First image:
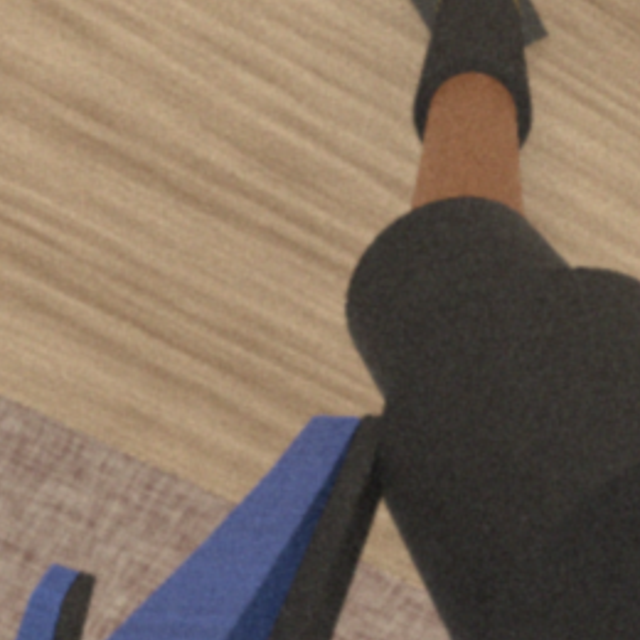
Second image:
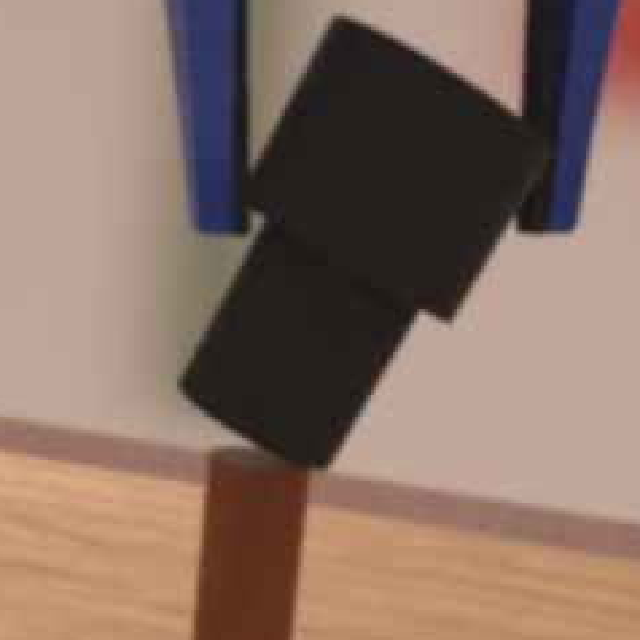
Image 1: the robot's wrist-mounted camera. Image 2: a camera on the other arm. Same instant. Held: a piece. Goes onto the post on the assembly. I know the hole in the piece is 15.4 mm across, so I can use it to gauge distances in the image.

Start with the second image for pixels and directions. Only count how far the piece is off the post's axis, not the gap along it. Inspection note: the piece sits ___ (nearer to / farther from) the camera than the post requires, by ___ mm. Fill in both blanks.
Nearer to, 1.5 mm
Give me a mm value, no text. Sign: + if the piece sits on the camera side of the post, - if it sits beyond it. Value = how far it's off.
1.5
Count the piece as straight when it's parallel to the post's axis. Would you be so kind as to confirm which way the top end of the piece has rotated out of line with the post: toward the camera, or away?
Toward
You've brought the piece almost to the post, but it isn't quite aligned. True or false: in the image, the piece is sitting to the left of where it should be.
True
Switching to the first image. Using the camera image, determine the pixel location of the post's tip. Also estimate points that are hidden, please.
[464, 266]
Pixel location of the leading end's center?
[449, 292]
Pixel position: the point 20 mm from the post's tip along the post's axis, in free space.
[460, 345]
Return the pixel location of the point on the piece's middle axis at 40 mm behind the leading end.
[618, 525]
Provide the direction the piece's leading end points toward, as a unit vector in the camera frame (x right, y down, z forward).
[-0.43, -0.46, 0.78]
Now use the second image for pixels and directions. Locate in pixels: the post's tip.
[260, 457]
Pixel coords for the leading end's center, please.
[254, 425]
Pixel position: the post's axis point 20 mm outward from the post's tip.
[275, 311]
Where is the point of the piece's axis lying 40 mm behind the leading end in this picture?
[404, 155]
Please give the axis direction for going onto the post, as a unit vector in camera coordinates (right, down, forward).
[-0.12, 0.96, 0.26]
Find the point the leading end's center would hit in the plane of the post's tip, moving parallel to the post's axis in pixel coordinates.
[250, 459]
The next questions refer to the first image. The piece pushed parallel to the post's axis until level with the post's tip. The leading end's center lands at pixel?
[450, 276]
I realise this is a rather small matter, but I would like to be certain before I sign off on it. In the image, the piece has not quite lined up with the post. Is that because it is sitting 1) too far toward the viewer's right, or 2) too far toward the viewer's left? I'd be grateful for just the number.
2
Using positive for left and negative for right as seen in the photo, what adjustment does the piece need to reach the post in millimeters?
-1.5 mm
